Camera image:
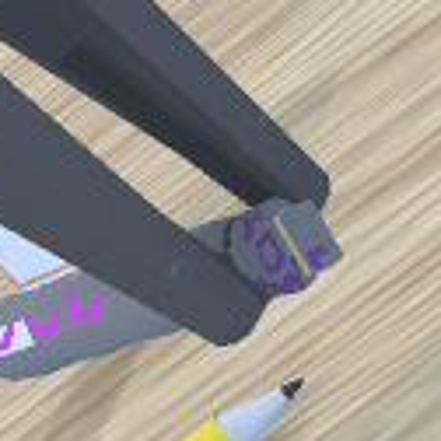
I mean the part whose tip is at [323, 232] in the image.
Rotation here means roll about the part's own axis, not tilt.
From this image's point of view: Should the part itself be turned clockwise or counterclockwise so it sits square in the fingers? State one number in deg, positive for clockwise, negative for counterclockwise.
-17
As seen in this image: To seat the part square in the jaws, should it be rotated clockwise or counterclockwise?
Counterclockwise
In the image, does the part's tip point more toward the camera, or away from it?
Toward
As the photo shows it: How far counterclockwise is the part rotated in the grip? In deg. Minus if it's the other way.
-17
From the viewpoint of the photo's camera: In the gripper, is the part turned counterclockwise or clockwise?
Clockwise
